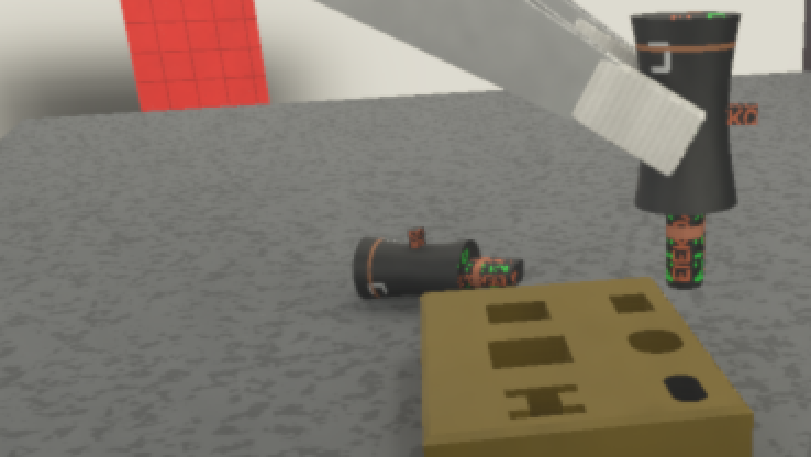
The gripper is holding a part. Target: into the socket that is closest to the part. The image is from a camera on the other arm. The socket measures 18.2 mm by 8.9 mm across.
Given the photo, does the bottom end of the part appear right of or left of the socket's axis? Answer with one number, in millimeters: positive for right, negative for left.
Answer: 0
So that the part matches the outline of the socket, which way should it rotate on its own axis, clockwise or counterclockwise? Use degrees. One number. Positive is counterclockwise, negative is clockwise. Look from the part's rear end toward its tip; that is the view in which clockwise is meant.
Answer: 17.5
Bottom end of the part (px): [685, 279]
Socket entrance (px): [685, 388]
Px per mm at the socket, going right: 4.0
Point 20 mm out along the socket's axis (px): [685, 311]
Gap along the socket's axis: 28 mm
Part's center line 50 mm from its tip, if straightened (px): [686, 58]
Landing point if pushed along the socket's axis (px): [685, 388]
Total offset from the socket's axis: 0 mm
